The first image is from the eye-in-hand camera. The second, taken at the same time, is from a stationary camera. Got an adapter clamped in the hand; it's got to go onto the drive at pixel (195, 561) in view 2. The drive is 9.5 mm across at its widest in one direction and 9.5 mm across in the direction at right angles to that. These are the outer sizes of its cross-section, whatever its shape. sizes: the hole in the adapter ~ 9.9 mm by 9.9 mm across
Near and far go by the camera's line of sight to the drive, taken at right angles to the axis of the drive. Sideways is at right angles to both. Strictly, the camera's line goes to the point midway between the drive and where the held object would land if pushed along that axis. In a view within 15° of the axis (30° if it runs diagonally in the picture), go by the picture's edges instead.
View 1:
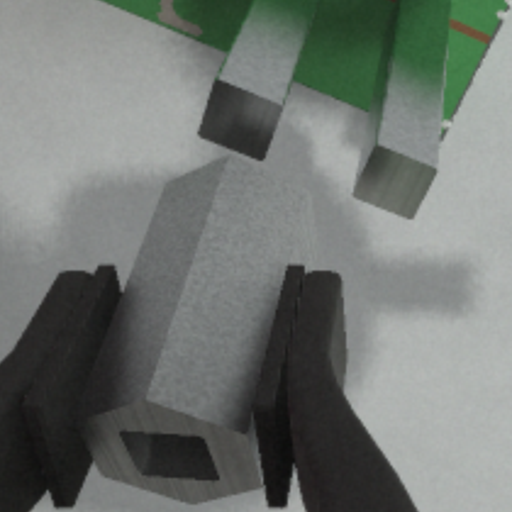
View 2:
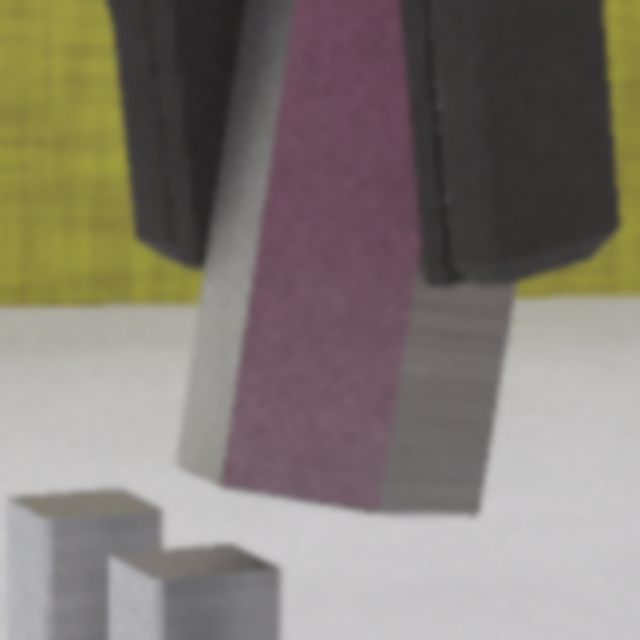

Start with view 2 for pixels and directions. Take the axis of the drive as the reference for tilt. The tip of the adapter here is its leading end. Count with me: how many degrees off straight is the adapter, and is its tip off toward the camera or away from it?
5 degrees, toward the camera.
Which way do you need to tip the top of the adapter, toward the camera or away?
toward
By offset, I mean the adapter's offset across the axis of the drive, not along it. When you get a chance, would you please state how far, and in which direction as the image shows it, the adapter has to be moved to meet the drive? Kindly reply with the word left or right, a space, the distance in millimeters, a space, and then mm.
left 9.4 mm
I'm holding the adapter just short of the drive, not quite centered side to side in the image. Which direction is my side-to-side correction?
Leftward.
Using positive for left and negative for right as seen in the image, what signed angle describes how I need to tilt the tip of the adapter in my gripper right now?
-9°
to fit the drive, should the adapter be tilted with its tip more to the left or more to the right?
right
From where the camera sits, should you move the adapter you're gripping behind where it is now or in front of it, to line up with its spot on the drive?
In front
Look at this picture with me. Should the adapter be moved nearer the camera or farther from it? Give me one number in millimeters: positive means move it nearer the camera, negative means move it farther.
+9.2 mm
